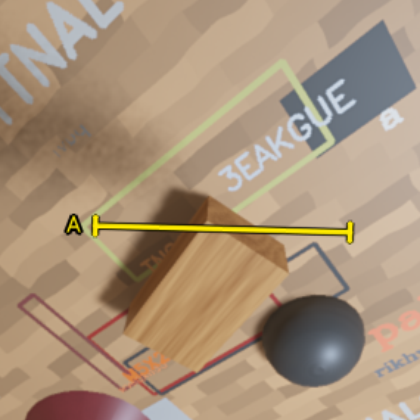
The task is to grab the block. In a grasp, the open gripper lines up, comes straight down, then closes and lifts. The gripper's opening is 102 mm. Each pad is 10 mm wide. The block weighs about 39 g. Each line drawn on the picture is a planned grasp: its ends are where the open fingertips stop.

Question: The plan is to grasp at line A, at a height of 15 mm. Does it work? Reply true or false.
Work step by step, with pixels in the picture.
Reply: Open fingertips: (95, 225) and (350, 232)
Way in: clear.
The fingers overlap it by 9 mm from their tips.
They meet a corner or a slope.
That's too steep for friction to hold.
Answer: false
